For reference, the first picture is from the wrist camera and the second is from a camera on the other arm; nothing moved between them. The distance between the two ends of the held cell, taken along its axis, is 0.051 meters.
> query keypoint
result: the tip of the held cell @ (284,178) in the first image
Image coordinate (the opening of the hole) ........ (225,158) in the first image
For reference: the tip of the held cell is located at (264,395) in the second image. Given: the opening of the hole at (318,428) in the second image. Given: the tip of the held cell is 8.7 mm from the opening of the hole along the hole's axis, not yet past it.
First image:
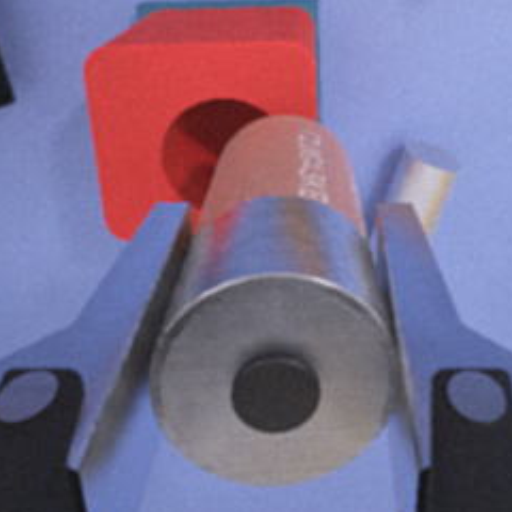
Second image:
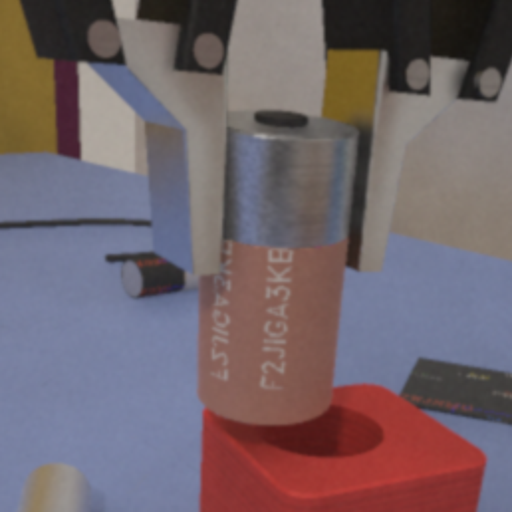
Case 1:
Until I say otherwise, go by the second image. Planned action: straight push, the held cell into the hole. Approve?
No. Swing the held cell's rear end 4 degrees further from the camera, pivoting on its tip. Move the held cell 11 mm to the right and 6 mm further from the camera. Then guide it straight in.
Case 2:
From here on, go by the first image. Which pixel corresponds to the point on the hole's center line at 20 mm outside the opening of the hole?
(207,210)
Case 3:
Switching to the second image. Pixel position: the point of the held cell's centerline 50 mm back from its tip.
(281,122)
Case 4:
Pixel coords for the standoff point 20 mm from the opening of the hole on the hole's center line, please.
(327,334)
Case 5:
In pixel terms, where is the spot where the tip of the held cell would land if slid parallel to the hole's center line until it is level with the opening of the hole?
(261,435)
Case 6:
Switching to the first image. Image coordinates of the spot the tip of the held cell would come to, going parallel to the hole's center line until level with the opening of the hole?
(286,158)
